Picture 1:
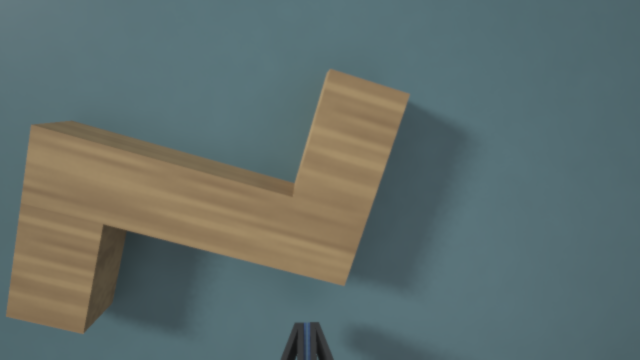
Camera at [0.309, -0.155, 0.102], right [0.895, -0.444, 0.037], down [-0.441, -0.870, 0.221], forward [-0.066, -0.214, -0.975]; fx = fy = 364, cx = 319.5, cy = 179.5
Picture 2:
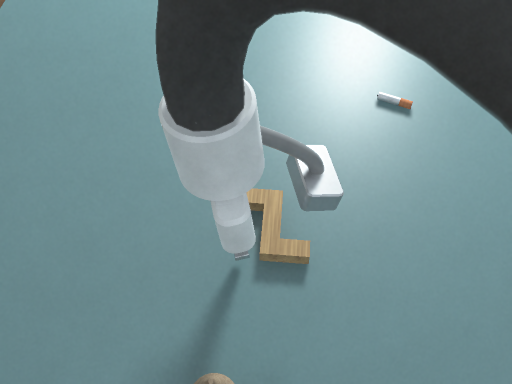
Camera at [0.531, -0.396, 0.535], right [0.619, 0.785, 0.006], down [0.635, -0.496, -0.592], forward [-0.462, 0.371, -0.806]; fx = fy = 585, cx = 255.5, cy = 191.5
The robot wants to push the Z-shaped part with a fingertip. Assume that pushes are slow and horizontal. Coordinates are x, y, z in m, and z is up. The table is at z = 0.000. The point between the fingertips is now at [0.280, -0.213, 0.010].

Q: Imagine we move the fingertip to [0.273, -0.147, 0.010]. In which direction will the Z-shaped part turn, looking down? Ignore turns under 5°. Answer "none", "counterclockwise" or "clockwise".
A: counterclockwise

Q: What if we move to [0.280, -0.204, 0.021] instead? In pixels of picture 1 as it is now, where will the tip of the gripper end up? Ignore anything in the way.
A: [290, 331]
